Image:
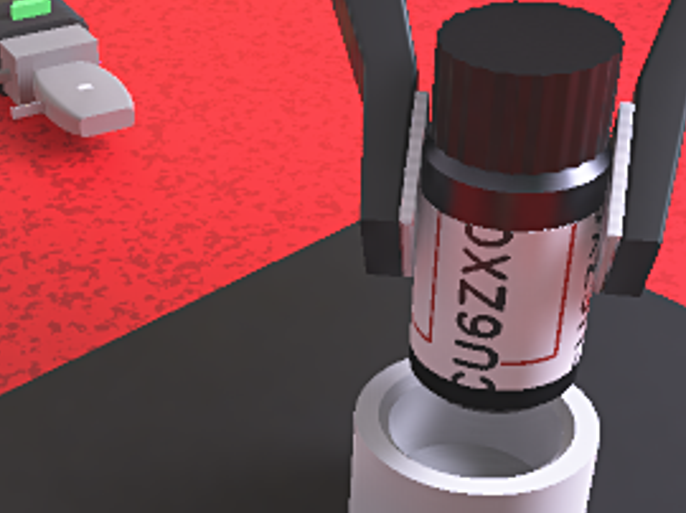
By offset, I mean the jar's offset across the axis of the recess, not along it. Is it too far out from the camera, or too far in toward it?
Too far out from the camera, 2 mm.
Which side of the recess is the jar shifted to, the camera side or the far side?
The far side, 2 mm.
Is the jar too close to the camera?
No.
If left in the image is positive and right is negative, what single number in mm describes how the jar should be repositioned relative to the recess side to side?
+1 mm
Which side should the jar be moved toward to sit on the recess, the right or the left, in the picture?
left
